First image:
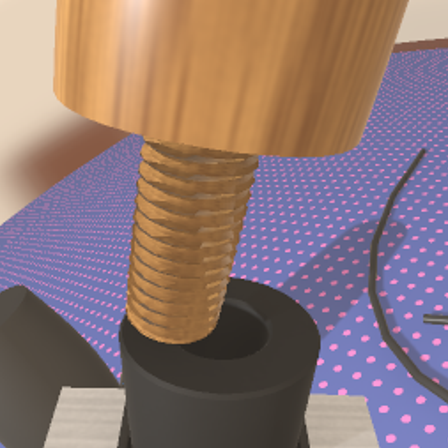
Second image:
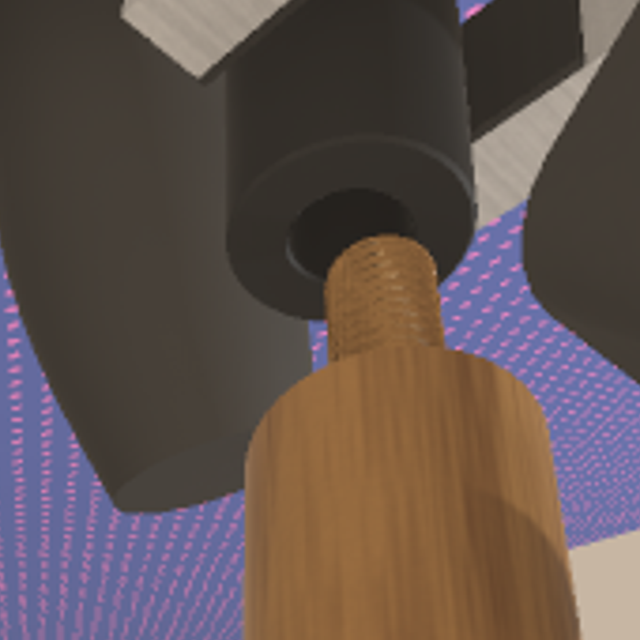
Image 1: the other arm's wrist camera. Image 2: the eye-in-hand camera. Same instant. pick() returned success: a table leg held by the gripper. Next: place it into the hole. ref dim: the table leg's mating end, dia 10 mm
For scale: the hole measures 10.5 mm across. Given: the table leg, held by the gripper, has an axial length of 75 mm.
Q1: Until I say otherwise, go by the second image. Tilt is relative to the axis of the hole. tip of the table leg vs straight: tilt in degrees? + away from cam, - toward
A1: +11°
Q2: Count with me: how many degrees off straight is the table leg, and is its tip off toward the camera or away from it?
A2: 11 degrees, away from the camera.
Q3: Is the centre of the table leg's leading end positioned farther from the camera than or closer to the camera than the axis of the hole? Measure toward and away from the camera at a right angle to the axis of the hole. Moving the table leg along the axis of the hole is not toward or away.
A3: farther
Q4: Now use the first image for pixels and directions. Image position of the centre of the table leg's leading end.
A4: (172, 313)
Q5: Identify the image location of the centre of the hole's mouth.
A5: (220, 325)
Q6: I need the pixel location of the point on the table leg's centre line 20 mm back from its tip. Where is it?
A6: (202, 136)
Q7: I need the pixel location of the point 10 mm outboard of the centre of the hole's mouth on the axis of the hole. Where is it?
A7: (224, 241)
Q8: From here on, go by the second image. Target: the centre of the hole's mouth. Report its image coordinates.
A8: (349, 238)
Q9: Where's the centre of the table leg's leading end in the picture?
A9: (380, 281)
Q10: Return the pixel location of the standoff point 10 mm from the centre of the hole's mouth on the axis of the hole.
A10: (354, 329)
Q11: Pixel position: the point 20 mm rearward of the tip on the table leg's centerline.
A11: (391, 434)
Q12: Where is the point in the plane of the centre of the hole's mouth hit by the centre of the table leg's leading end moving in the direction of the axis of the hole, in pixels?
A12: (380, 272)
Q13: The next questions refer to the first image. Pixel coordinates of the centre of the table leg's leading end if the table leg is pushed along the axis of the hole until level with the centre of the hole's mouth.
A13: (172, 320)
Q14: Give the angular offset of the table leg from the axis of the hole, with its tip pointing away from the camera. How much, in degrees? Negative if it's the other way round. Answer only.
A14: +7
